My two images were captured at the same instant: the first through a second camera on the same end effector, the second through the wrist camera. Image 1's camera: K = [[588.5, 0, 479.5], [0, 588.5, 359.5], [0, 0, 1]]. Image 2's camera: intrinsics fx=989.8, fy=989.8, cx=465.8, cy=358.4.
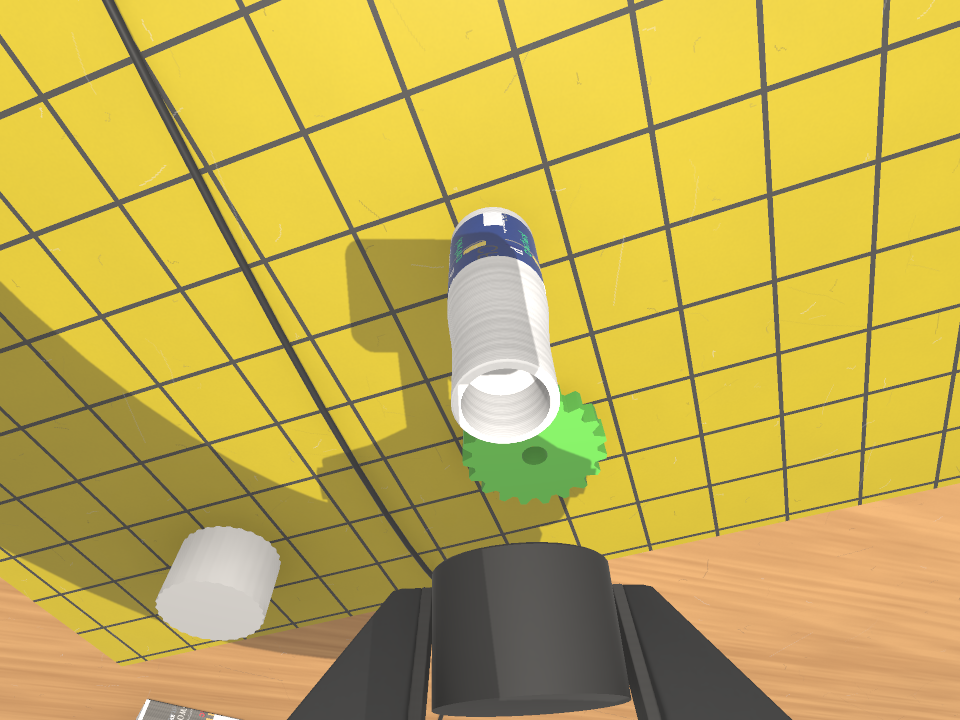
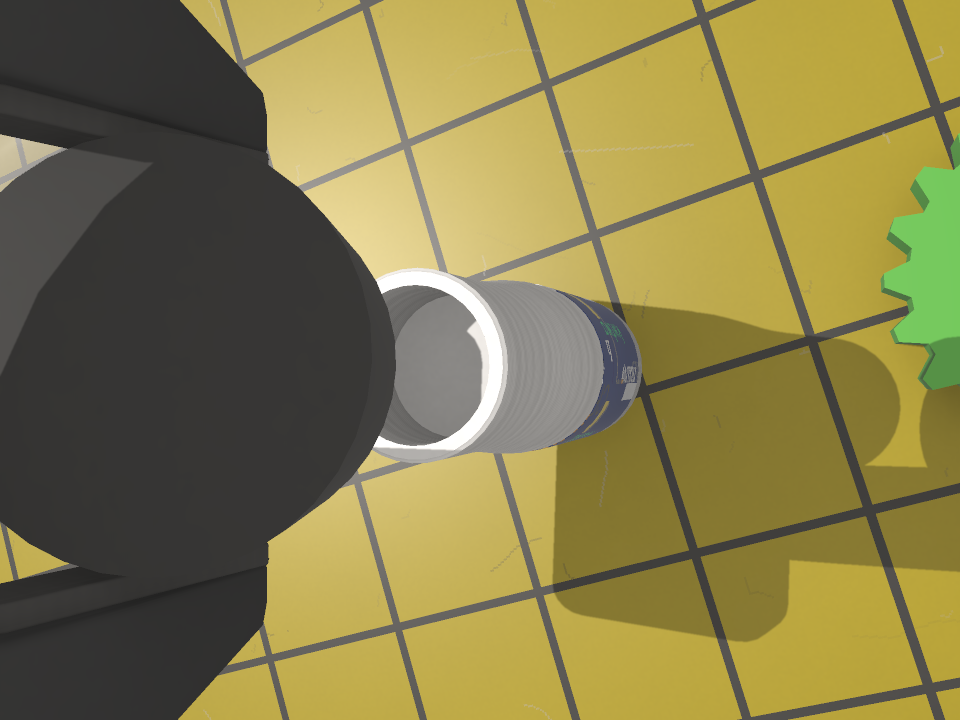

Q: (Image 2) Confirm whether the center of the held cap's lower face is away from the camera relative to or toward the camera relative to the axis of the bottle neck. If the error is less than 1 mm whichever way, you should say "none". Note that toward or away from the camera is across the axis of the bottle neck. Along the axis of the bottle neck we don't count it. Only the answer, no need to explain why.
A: none

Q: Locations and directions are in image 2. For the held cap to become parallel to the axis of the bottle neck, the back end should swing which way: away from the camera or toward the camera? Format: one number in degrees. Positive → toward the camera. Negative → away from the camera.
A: -19

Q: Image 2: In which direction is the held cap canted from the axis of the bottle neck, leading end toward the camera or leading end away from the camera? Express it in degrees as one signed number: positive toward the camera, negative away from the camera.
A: -19

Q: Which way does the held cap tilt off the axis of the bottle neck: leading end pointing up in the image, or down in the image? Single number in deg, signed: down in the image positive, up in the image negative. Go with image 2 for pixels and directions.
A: 1

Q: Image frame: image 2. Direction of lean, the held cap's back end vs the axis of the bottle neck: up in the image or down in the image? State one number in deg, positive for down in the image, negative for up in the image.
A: -1
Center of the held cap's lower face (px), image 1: [519, 570]
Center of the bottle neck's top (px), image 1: [505, 404]
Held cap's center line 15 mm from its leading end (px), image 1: [530, 694]
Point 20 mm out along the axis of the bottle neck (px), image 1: [512, 485]
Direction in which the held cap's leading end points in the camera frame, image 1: [-0.05, -0.81, 0.58]
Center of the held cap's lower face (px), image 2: [225, 362]
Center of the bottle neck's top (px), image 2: [413, 365]
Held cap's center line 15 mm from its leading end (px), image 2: [156, 354]
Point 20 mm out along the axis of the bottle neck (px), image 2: [321, 364]
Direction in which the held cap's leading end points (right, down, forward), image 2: [0.01, 0.03, 1.00]
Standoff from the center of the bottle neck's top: 35.3 mm
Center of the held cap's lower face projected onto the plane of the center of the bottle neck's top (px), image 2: [417, 365]
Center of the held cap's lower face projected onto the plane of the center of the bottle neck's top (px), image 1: [505, 406]
